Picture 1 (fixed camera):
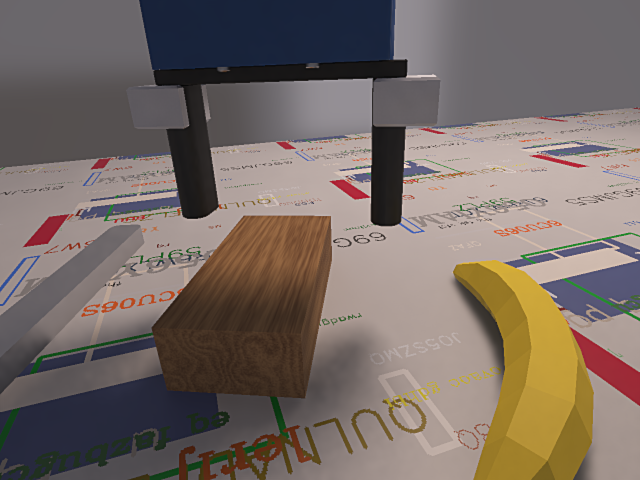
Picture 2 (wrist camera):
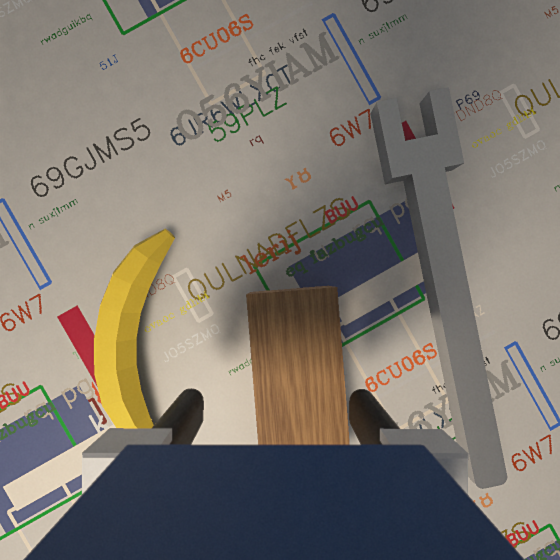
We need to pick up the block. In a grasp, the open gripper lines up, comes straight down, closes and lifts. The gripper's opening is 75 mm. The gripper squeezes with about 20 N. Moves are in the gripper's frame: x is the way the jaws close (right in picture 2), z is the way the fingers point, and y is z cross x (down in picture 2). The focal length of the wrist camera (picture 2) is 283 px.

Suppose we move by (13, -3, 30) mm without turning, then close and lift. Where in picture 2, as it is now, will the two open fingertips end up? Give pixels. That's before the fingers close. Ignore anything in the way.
(237, 381) and (357, 382)

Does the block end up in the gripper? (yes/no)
no

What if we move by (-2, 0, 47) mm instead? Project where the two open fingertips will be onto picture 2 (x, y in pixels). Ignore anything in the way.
(218, 377) and (328, 377)

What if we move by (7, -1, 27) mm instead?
(227, 386) and (349, 387)

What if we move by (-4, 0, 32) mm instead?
(211, 385) and (329, 385)

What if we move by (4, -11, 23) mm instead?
(221, 373) and (346, 373)
